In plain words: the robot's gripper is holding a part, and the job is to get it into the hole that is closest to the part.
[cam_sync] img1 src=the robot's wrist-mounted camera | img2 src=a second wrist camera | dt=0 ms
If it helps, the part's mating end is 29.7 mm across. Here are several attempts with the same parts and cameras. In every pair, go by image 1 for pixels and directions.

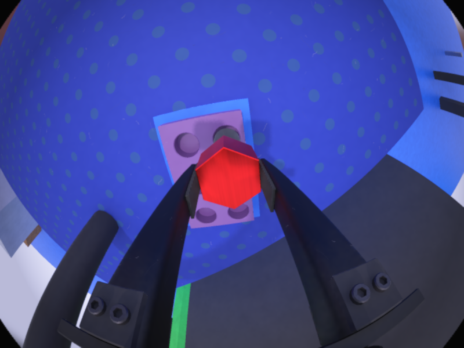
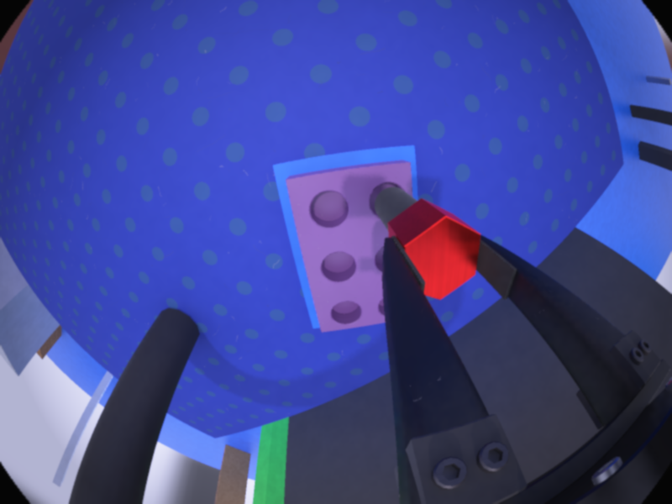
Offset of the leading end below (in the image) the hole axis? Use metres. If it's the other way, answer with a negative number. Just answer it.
-0.0009
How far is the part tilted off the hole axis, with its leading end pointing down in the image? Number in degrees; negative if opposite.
0
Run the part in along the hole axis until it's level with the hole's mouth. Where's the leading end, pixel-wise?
(226, 138)
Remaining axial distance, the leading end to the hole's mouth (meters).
0.0130 m

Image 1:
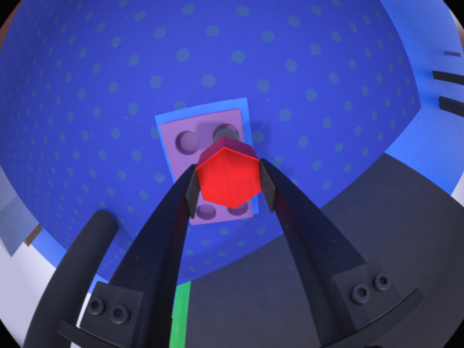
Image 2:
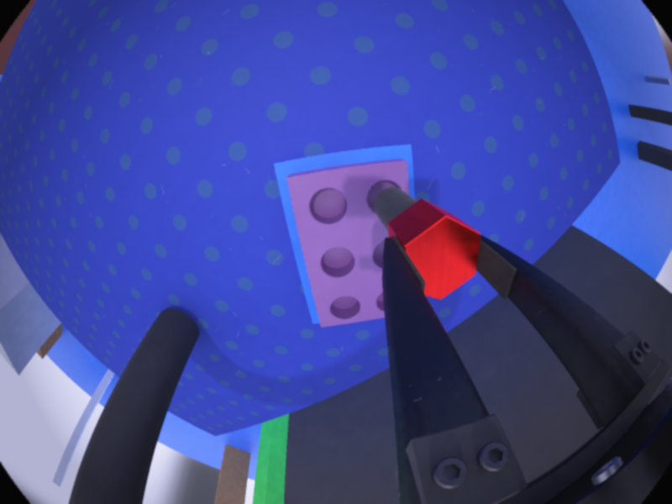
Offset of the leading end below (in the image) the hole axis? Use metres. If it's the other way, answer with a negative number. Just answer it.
0.0000
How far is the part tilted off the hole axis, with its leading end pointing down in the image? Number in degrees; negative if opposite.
0
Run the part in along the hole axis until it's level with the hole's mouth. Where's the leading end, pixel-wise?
(226, 136)
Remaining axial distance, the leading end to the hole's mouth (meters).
Unclear at this size: roughly 0.0070 to 0.0300 m. A closer look would help.
